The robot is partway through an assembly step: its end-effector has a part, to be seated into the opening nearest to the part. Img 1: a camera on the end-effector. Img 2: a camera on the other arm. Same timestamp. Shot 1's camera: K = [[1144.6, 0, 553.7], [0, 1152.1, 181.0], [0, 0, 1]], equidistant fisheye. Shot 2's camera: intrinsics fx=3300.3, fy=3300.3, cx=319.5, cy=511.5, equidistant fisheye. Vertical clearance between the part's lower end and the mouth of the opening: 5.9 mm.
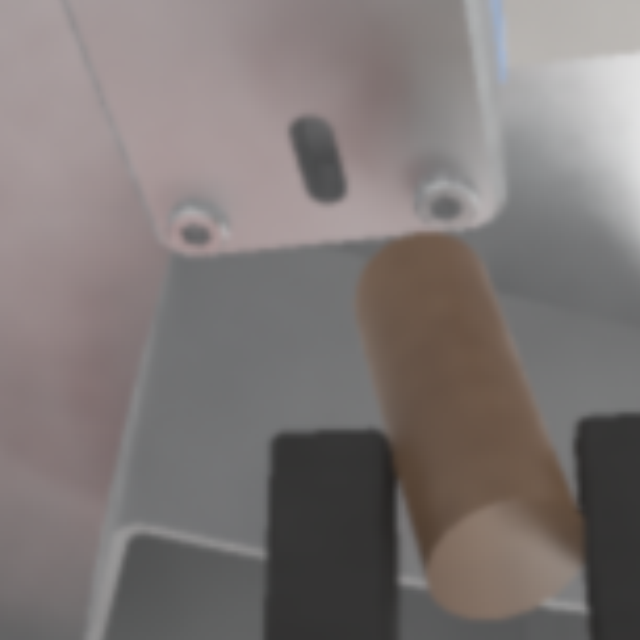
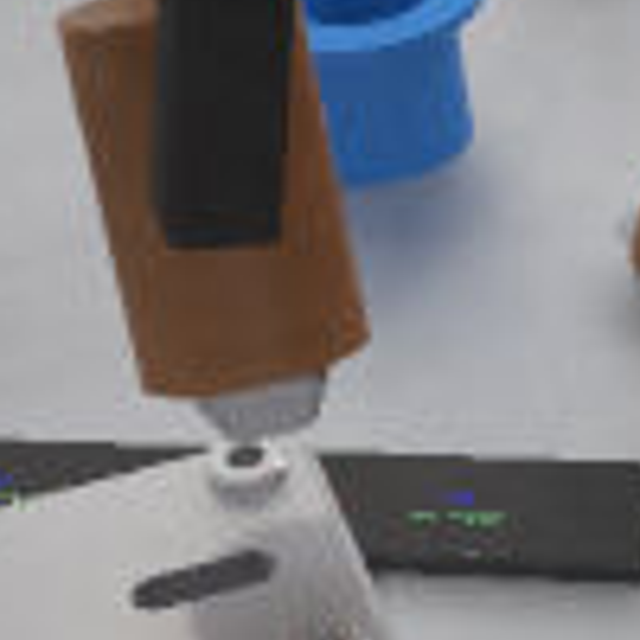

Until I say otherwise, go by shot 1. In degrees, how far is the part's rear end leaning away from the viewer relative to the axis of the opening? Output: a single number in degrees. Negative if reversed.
-3

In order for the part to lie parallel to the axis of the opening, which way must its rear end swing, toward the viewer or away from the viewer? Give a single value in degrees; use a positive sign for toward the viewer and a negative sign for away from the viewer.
-3

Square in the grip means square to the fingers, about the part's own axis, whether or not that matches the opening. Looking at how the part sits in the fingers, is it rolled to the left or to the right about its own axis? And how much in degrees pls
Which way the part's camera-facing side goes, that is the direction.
0°

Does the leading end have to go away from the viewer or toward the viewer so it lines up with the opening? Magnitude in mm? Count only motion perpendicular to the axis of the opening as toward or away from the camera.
Toward, 6 mm

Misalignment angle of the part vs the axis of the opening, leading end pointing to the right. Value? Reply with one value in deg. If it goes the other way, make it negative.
-13

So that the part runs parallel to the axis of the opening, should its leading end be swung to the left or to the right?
Right
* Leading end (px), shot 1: (409, 258)
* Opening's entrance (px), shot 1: (318, 161)
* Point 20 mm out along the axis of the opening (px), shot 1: (299, 328)
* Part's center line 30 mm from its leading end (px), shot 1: (497, 530)
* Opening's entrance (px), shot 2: (203, 580)
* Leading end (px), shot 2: (271, 431)
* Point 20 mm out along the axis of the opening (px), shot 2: (152, 347)
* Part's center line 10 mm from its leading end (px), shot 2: (243, 303)
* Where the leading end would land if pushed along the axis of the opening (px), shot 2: (284, 497)
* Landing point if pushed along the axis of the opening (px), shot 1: (410, 214)
